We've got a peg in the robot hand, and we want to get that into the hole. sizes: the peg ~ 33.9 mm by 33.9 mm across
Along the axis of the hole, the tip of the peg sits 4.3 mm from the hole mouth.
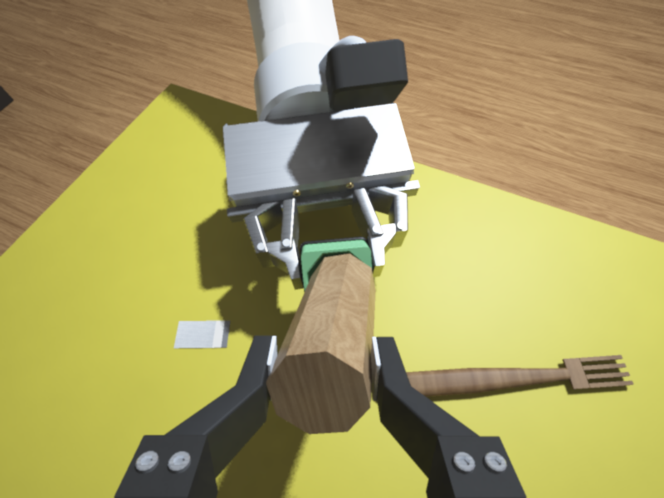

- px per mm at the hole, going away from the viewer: 1.7
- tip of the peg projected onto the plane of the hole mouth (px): [342, 281]
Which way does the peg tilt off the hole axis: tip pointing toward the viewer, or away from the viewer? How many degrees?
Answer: 6 degrees toward
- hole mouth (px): [338, 282]
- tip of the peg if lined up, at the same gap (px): [338, 285]
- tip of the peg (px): [343, 283]
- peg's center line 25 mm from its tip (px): [338, 305]
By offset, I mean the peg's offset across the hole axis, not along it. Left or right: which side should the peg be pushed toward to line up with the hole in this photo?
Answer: left
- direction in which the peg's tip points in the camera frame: [0.13, -0.35, 0.93]
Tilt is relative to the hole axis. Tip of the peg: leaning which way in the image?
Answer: Right
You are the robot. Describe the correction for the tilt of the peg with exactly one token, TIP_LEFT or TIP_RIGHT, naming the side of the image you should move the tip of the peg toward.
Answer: TIP_LEFT
